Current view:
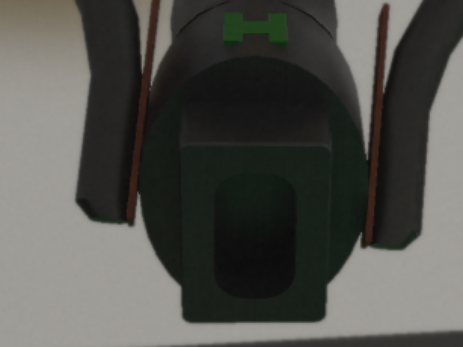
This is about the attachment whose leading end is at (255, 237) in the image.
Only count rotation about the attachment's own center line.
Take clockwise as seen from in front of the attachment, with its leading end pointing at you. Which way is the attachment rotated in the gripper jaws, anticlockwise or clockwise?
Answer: Anticlockwise
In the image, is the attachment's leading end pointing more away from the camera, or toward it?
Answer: Toward
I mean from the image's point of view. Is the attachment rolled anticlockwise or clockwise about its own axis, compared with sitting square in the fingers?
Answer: Anticlockwise
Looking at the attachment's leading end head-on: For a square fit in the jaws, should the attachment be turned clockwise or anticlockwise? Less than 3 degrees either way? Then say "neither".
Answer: Clockwise
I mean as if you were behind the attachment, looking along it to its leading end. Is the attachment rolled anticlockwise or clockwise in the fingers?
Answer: Clockwise
